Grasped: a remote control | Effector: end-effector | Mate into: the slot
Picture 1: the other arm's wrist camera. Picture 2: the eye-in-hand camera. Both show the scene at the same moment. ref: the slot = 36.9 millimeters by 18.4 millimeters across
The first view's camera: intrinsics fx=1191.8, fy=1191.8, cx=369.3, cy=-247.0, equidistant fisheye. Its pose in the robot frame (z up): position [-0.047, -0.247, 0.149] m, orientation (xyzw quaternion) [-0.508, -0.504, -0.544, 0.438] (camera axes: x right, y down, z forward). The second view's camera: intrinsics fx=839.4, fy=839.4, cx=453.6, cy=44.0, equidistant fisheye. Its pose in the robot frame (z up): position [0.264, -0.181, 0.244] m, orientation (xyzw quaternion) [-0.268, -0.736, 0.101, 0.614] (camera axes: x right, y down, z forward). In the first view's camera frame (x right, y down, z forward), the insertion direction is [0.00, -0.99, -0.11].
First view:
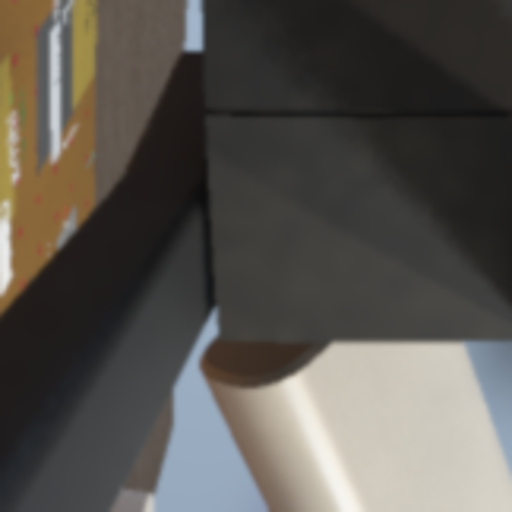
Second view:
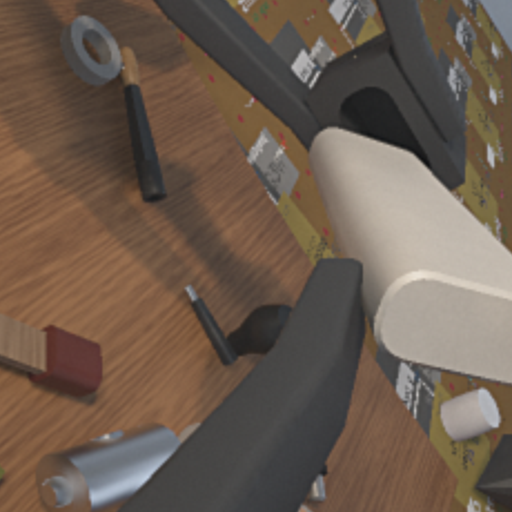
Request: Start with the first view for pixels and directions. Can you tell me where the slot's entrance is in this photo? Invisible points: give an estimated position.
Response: (369, 229)
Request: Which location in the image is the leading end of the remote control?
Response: (314, 295)
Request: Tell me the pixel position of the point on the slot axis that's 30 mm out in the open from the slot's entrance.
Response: (369, 422)
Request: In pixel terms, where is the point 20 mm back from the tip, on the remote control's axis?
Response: (363, 413)
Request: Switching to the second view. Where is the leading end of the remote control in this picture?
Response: (364, 164)
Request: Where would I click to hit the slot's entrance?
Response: (385, 141)
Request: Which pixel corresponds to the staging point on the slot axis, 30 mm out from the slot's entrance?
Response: (375, 176)
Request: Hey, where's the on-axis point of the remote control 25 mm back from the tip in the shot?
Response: (377, 183)
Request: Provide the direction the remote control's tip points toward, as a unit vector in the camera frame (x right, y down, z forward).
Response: [-0.25, -0.08, 0.97]
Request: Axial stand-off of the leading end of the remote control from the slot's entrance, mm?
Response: 10 mm
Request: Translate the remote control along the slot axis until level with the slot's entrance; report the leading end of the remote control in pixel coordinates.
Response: (368, 152)
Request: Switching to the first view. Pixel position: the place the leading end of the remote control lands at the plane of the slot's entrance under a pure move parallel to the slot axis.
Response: (313, 225)
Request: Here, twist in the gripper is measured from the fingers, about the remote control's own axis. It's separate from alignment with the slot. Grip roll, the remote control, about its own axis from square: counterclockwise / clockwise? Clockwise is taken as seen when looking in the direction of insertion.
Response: clockwise
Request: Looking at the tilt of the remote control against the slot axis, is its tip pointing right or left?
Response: left
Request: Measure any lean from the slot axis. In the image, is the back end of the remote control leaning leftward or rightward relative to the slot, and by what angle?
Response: Rightward, 17°
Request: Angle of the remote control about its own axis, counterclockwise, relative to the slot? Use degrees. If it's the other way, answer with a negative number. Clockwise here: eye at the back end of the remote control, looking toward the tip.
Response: +39
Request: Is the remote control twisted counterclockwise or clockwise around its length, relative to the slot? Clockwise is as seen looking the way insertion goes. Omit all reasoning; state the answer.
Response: counterclockwise
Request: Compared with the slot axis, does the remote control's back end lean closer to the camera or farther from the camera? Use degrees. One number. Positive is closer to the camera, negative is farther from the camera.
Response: 0
